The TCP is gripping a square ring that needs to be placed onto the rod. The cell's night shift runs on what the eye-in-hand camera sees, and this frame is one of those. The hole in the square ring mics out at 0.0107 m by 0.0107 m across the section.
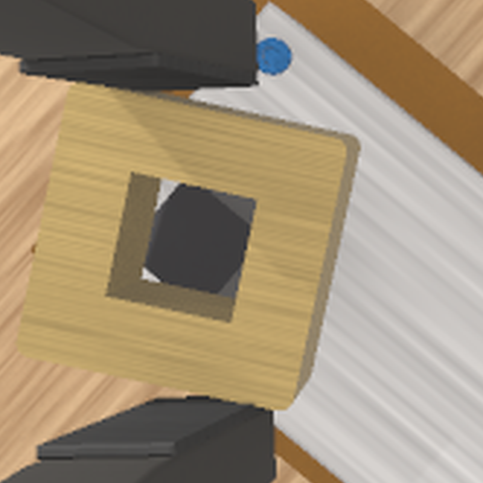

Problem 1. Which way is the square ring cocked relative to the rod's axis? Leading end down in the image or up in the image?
up

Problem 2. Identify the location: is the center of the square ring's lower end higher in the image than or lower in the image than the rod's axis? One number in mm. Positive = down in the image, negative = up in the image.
-1

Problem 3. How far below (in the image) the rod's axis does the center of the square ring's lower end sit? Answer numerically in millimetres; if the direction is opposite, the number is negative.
-1

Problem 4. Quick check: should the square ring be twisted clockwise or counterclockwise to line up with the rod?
clockwise

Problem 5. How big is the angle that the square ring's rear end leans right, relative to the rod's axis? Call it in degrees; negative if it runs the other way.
1

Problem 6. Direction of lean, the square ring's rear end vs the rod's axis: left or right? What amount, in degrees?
right, 1°

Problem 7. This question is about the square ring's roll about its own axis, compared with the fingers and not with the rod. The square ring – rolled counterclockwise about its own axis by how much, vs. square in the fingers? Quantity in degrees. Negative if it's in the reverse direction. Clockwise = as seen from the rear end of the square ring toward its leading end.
-15

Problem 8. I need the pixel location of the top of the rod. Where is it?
(194, 244)

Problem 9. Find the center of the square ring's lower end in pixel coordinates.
(210, 234)

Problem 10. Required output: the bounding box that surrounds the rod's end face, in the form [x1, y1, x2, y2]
[123, 173, 264, 314]

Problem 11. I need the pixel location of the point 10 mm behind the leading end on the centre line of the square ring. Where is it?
(184, 246)

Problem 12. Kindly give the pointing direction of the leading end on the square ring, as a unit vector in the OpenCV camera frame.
[-0.03, -0.06, 1.00]

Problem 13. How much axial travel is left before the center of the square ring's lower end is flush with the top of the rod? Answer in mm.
Unclear from nearly end-on: probably 0 to 7 mm. A look from the side would help.

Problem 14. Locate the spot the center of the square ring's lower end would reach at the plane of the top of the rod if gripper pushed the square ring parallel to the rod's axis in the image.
(220, 232)
